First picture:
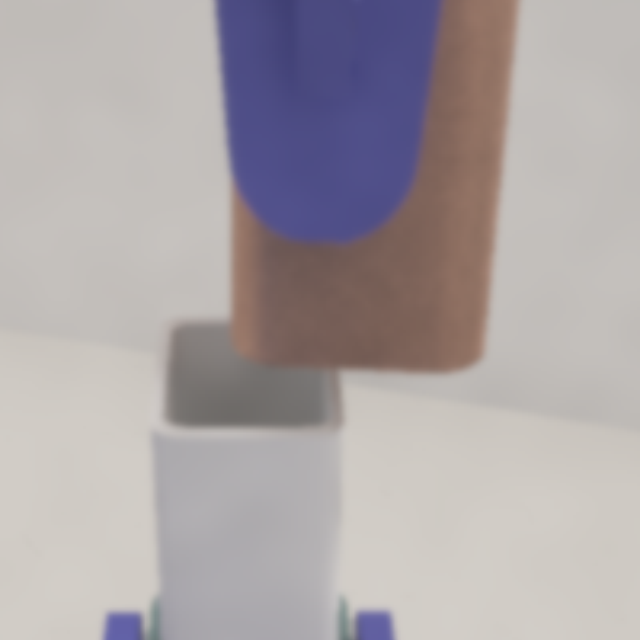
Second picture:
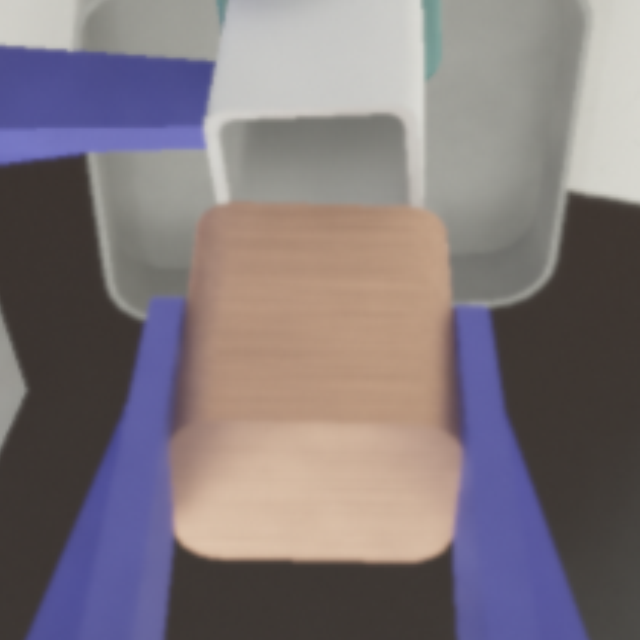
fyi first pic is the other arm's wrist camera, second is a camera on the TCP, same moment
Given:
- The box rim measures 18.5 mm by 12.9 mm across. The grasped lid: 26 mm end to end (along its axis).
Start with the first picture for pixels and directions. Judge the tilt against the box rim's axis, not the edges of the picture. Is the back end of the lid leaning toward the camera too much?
No
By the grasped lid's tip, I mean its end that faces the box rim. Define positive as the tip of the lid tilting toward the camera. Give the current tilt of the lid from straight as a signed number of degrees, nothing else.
2
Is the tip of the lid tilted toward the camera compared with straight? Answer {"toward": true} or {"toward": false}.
{"toward": true}
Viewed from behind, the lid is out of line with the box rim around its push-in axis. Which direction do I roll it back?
Counterclockwise
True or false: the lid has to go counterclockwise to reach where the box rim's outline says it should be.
True.
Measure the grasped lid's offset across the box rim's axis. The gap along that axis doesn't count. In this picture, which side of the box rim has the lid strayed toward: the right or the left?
It has strayed toward the right.
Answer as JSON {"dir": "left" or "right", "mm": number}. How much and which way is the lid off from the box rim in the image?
{"dir": "right", "mm": 7.8}
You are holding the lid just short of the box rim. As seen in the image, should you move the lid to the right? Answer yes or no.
No
